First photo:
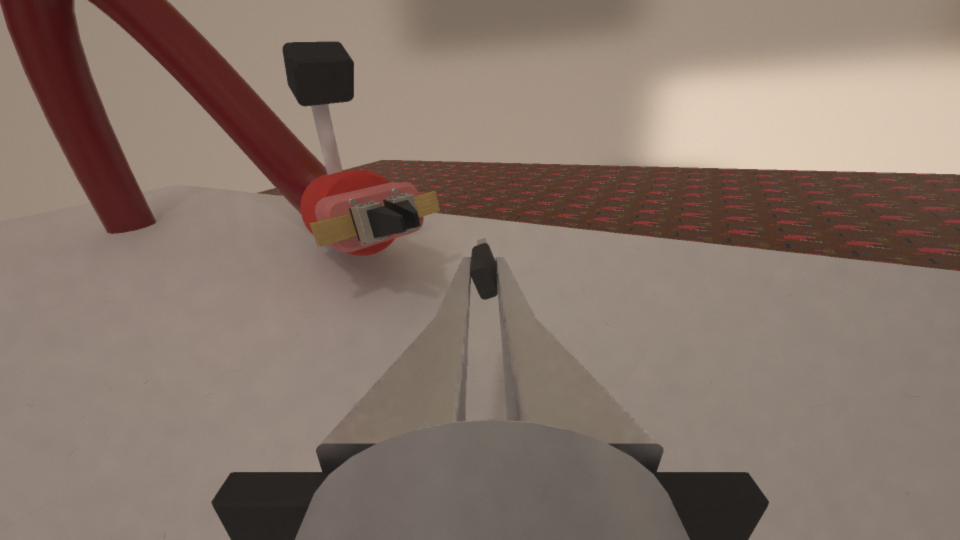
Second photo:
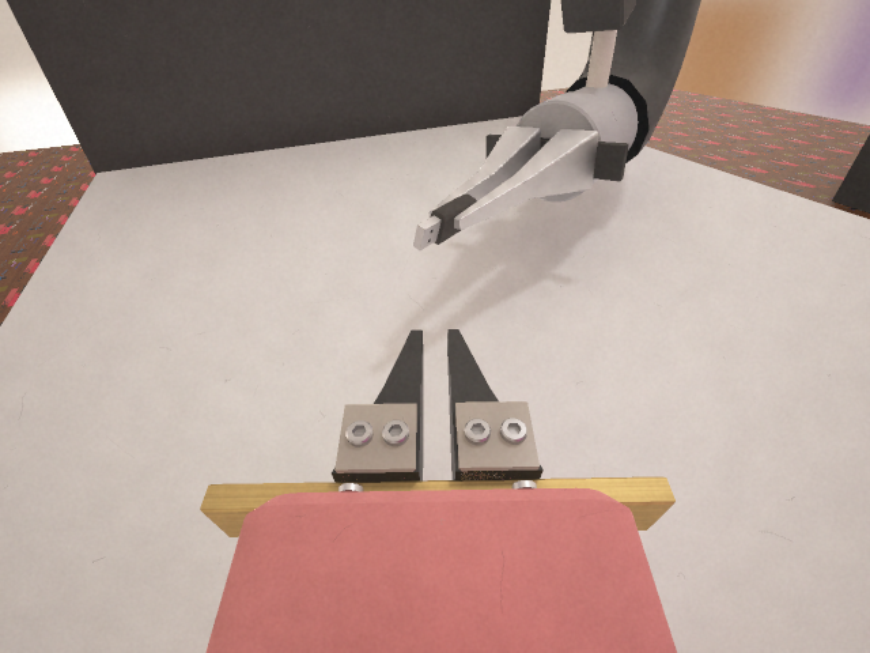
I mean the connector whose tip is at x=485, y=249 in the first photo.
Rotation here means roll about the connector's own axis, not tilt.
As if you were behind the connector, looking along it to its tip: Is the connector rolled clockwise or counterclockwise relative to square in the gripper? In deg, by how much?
22 degrees counterclockwise

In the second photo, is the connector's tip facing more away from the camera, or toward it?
Toward
